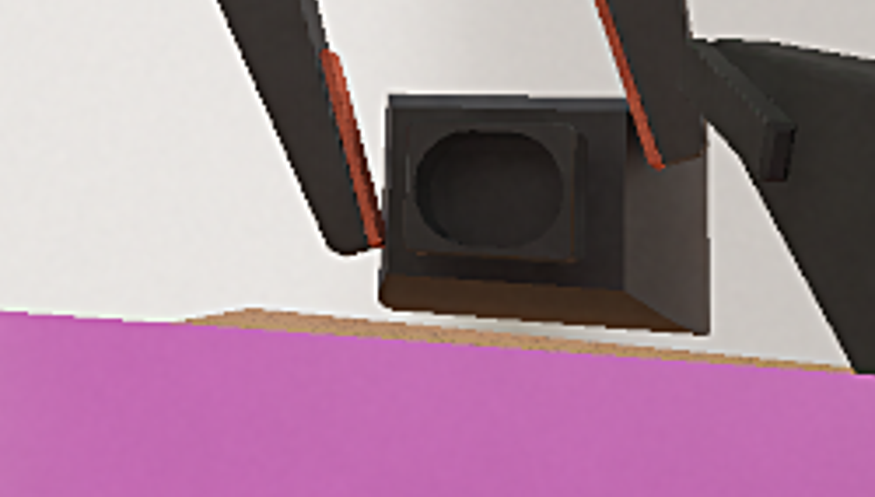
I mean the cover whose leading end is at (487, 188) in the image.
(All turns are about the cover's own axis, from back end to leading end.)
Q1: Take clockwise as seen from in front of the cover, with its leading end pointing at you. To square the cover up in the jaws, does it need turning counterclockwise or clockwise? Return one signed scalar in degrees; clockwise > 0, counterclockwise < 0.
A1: -18
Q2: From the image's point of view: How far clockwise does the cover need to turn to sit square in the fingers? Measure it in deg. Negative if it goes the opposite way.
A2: -18
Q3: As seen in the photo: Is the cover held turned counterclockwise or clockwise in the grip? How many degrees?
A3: clockwise, 18°
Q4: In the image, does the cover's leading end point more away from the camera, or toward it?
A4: toward
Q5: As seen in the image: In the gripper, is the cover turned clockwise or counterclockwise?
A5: clockwise
